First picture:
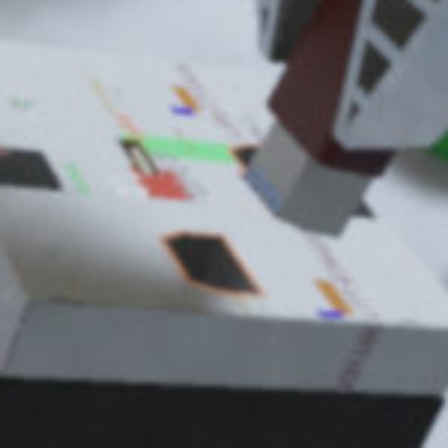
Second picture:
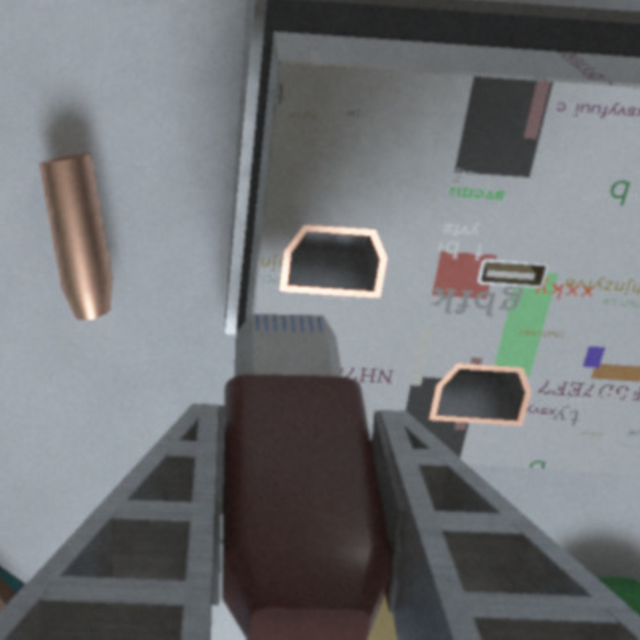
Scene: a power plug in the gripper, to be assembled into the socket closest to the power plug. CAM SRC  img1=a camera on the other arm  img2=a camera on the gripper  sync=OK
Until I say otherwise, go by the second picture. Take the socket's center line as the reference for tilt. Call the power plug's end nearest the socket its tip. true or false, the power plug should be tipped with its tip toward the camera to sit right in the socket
false
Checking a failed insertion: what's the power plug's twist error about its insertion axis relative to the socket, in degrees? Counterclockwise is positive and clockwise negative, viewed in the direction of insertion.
3°
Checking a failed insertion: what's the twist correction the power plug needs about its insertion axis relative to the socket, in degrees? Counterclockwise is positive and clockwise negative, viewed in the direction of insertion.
-3°
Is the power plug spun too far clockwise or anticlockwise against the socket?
anticlockwise
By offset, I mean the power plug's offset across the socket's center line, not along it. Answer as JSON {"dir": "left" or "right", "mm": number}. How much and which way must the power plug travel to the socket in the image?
{"dir": "right", "mm": 11.4}
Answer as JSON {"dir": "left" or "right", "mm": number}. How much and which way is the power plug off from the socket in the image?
{"dir": "left", "mm": 11.4}
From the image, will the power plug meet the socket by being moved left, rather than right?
No
